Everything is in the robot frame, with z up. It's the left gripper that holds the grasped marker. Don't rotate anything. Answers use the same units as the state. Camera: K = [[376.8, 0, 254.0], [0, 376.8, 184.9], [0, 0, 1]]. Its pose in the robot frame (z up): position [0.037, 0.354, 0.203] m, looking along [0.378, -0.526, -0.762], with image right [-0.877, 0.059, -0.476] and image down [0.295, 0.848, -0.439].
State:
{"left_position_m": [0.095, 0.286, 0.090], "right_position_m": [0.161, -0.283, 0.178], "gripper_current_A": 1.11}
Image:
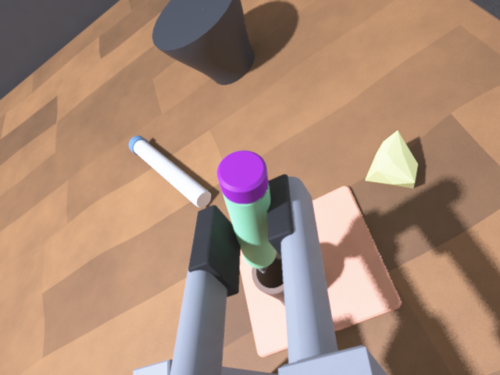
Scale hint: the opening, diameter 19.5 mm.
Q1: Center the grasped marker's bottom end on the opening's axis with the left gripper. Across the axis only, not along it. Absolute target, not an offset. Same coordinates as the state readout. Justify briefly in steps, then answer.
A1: Now at [0.095, 0.286, 0.090]
Move by [-0.004, -0.001, 0.000]
x: 0.095 - 0.004 = 0.091
y: 0.286 - 0.001 = 0.285
z: 0.090 + 0.000 = 0.090
Answer: [0.091, 0.285, 0.090]
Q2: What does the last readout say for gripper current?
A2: 1.11 A
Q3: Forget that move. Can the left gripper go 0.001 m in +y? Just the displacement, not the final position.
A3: [0.000, 0.001, 0.000]
